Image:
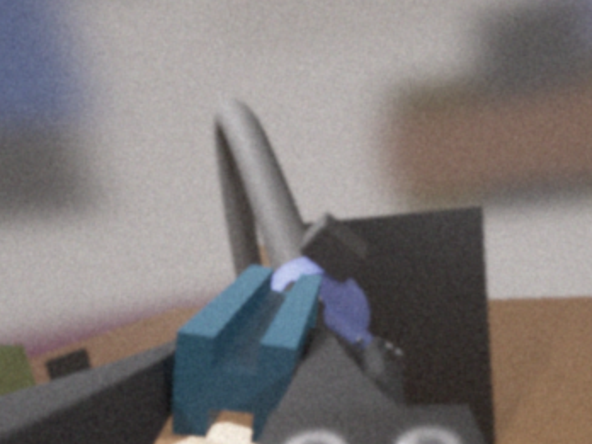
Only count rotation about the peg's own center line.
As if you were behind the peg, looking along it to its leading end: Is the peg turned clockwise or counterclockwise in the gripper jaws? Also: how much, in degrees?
Clockwise, 10°
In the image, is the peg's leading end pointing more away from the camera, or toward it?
Away
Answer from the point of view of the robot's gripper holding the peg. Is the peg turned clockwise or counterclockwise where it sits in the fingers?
Clockwise
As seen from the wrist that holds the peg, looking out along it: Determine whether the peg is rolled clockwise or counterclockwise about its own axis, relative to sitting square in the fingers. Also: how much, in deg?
Clockwise, 10°
